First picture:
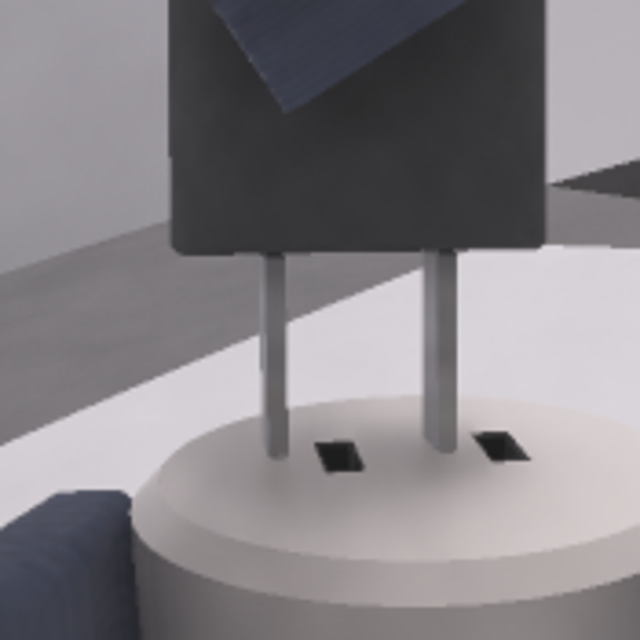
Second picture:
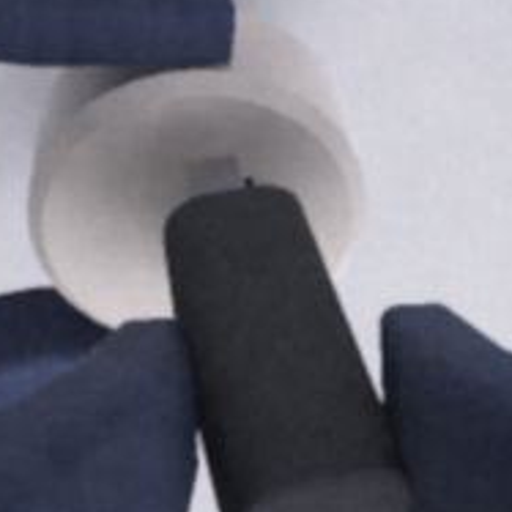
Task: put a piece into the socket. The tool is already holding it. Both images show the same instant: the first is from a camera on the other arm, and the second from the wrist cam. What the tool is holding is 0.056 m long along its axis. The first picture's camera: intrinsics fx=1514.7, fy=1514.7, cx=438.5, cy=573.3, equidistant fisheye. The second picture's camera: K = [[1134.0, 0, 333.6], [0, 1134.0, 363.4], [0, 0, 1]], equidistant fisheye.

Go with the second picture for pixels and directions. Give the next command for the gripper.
Tilt the piece's rear end 8° to the left, pivoting on its tip. Move the piece 1.2 mm to the right and 5.0 mm away from the viewer. Then guide it straight in.
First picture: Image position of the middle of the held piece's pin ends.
(358, 450)
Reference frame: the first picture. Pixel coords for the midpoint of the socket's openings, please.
(420, 451)
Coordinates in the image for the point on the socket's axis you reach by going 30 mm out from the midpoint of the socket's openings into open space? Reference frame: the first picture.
(417, 61)
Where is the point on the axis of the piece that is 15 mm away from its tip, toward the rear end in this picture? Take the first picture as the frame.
(356, 254)
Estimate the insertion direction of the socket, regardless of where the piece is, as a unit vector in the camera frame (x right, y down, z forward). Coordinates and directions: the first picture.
[0.00, 0.93, 0.38]
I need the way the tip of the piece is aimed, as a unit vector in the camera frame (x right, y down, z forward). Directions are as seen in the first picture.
[0.00, 0.97, 0.24]
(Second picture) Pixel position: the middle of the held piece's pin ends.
(212, 202)
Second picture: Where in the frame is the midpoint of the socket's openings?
(225, 230)
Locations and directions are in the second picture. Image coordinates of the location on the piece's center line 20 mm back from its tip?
(245, 309)
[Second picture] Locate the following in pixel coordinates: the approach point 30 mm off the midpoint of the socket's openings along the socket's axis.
(241, 398)
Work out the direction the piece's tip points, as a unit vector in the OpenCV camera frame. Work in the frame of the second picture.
[-0.26, -0.70, 0.67]
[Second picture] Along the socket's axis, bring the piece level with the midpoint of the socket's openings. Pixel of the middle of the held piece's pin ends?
(212, 199)
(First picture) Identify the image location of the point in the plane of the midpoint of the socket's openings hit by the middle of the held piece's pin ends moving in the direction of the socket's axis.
(358, 459)
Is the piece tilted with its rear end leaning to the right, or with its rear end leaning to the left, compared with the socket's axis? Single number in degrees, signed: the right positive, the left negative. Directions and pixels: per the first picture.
0
